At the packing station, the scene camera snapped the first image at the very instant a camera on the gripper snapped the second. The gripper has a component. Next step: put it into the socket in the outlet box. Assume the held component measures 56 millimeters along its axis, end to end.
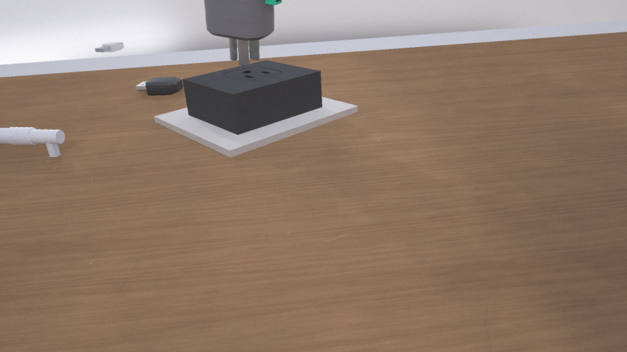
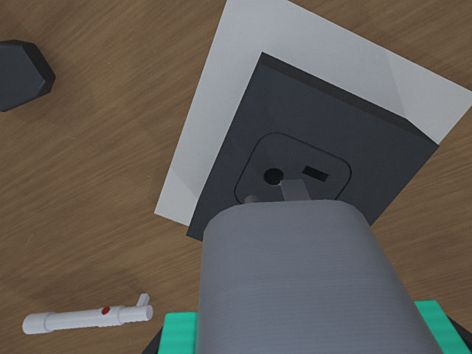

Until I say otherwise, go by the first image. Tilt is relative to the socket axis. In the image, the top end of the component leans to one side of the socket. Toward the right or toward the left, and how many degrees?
Toward the right, 4°
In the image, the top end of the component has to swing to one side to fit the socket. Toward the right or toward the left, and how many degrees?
Toward the left, 4°
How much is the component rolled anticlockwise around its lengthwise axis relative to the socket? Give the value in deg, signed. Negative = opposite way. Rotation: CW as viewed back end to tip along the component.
24
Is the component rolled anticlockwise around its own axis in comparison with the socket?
Yes
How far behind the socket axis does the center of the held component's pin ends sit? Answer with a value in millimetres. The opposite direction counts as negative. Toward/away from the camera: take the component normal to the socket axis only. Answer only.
2.4
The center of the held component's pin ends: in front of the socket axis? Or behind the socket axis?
Behind
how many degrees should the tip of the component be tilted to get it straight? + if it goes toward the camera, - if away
+7°
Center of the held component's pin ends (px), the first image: (242, 61)
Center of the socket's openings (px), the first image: (252, 73)
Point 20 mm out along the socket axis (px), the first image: (248, 40)
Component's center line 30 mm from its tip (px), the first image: (239, 11)
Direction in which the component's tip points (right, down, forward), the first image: [-0.03, 0.84, 0.54]
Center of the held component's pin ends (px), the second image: (272, 199)
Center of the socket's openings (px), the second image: (290, 184)
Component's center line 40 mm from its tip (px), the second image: (302, 333)
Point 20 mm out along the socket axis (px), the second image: (296, 225)
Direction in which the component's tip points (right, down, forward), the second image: [-0.04, -0.56, 0.83]
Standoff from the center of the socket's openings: 7.4 mm
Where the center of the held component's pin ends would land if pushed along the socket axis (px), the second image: (271, 186)
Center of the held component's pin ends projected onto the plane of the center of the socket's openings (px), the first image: (243, 73)
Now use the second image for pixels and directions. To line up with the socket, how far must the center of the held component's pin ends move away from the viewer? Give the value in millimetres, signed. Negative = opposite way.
-0.1
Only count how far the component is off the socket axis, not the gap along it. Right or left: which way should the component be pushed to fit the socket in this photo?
It should be pushed to the right.
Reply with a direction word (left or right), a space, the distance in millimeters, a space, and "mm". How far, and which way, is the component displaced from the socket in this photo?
left 5.9 mm
